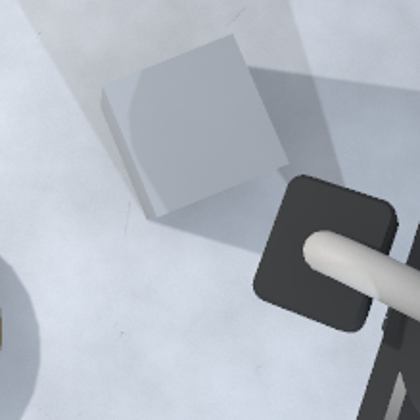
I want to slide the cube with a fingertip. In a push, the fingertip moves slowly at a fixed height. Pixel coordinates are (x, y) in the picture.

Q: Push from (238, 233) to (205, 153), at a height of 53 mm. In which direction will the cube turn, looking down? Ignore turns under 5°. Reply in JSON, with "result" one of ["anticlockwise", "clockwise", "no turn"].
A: {"result": "no turn"}
